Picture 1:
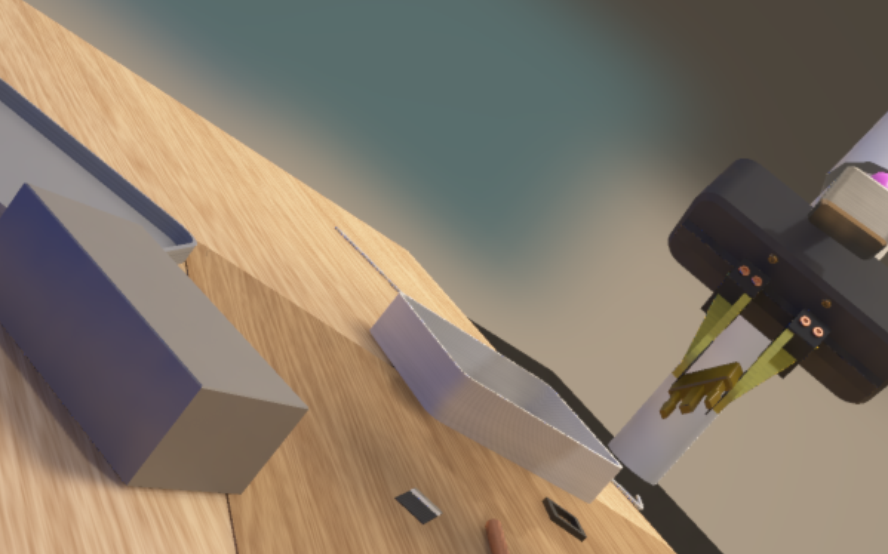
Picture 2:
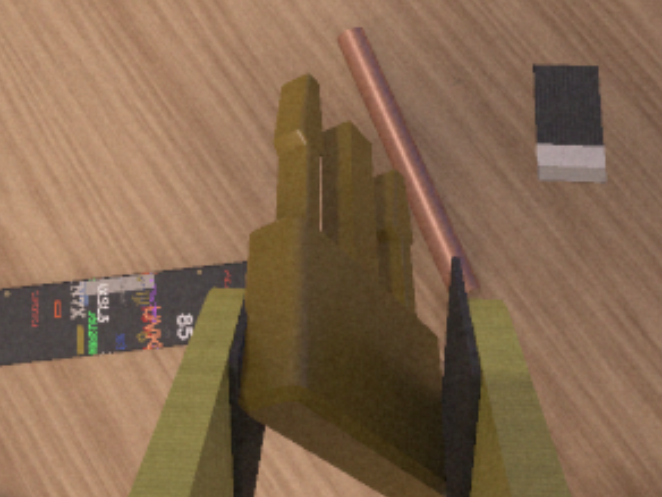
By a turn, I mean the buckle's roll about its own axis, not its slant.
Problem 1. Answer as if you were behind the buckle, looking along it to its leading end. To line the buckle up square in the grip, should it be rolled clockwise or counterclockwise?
Clockwise
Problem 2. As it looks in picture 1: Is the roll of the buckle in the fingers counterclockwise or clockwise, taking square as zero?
Clockwise
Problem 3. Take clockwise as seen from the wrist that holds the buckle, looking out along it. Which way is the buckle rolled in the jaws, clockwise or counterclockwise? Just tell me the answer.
Counterclockwise
